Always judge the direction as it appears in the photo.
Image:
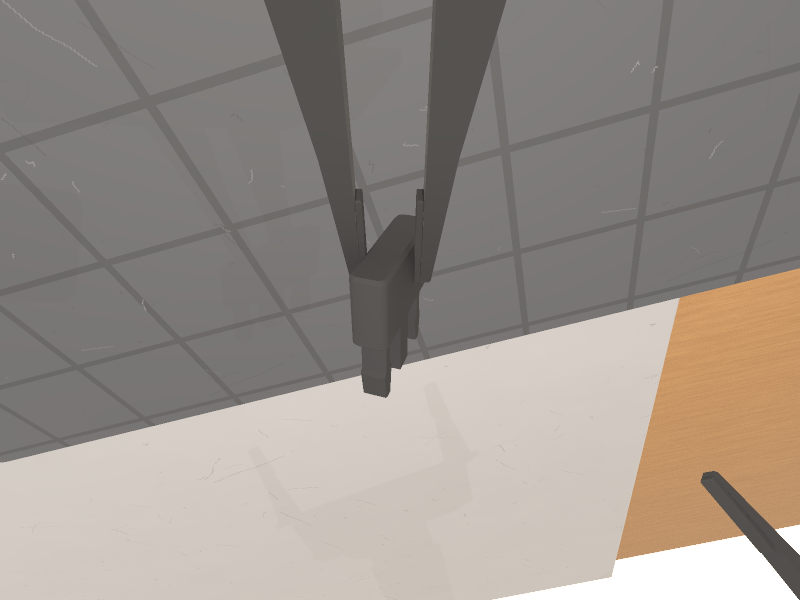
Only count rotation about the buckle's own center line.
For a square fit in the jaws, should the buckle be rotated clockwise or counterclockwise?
Counterclockwise
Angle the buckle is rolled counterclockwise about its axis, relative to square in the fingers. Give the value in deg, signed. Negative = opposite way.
-19
